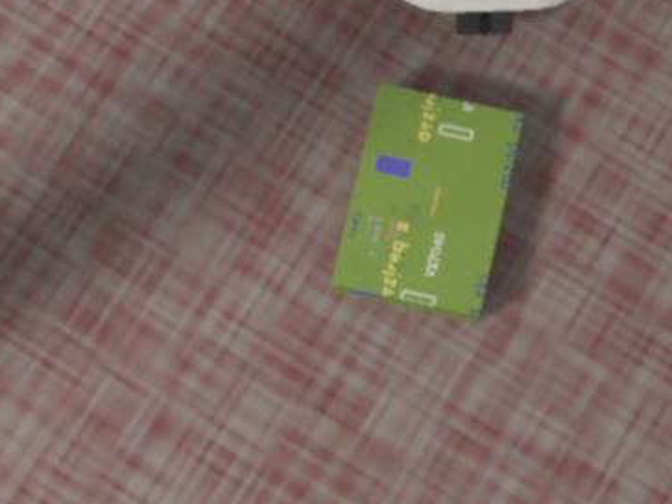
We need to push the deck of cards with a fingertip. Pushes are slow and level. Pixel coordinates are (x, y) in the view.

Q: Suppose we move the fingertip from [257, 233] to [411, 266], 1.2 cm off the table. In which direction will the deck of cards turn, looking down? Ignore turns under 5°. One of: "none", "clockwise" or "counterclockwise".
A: counterclockwise
